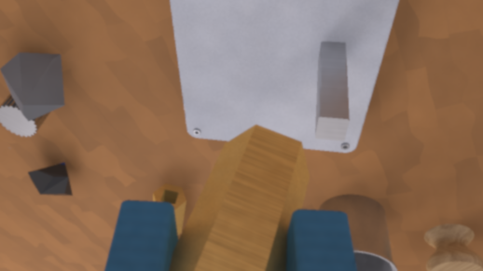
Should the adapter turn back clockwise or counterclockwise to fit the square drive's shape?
counterclockwise
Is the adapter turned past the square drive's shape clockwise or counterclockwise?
clockwise
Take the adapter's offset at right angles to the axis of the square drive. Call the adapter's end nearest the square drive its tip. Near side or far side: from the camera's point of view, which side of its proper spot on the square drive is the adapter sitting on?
Near side
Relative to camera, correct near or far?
Far
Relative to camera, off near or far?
Near
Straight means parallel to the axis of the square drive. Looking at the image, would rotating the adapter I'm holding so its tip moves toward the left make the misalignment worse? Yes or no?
No
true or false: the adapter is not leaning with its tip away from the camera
false
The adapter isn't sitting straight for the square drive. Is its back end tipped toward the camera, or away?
Toward
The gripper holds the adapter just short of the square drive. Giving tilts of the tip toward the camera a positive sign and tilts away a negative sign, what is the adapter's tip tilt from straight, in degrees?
-3°
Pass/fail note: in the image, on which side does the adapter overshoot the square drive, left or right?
Left
